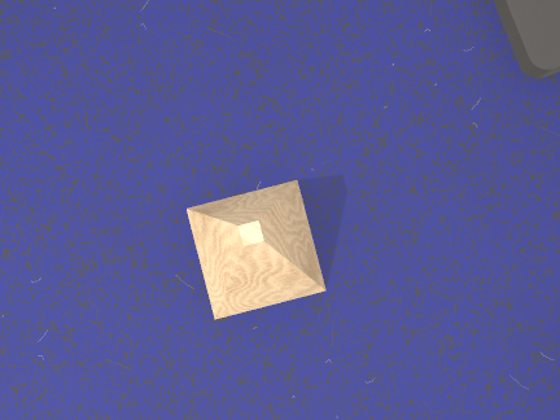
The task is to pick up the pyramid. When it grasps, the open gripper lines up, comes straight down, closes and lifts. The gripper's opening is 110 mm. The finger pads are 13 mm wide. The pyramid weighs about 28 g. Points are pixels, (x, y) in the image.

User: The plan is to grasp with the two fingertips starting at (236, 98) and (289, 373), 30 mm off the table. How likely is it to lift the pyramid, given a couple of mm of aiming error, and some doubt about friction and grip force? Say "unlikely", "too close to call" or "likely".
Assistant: too close to call
